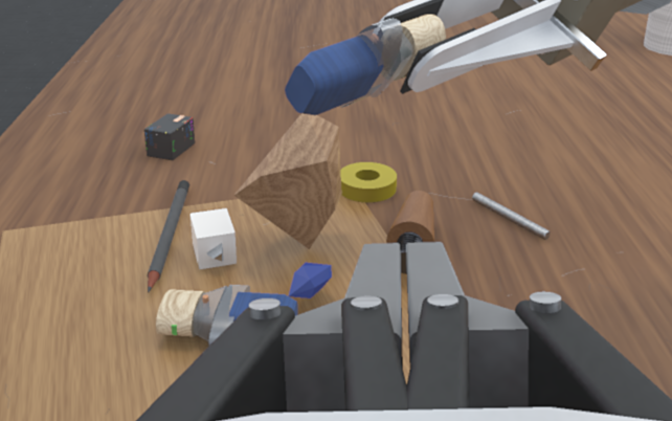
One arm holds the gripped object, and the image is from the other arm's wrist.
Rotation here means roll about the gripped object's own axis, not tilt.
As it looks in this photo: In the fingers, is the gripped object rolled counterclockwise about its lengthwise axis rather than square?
No
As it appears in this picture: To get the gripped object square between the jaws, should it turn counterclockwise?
Yes
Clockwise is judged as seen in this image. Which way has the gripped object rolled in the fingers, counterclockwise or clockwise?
Clockwise
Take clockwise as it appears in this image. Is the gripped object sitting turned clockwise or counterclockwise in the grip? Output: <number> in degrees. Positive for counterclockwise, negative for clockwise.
-8
